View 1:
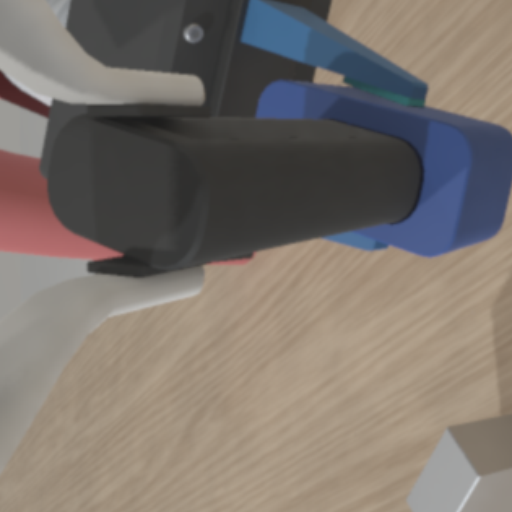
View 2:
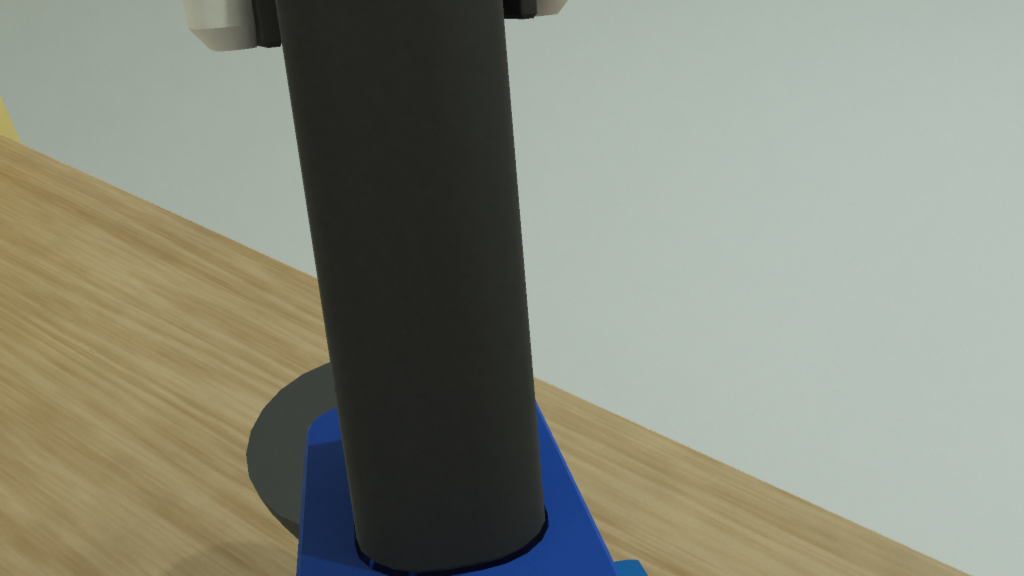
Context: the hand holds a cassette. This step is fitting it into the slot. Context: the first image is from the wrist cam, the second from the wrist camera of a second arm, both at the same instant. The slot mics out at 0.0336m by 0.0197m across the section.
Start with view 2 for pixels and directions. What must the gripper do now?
It's lined up and straight, so guide it straight in.

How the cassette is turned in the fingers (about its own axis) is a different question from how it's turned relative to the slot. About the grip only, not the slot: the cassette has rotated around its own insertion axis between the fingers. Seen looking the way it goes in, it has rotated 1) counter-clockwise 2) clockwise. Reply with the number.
2

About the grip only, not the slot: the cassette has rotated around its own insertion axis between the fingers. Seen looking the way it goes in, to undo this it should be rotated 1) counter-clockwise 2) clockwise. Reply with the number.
1

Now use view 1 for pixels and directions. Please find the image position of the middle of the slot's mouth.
(358, 170)

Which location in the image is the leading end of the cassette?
(356, 170)

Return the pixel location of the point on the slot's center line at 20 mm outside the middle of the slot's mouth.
(301, 175)

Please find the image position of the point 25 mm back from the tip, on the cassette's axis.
(282, 176)

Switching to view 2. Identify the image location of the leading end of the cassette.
(443, 486)

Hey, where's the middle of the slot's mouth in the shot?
(443, 486)

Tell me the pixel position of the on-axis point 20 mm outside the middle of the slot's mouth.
(422, 315)

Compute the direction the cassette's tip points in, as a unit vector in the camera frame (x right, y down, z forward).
[0.08, 0.95, 0.31]

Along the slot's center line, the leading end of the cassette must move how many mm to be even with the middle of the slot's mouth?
0.2 mm

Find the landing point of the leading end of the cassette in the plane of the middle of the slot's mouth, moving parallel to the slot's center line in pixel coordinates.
(443, 487)

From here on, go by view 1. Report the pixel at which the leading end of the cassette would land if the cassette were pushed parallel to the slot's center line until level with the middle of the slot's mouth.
(357, 170)
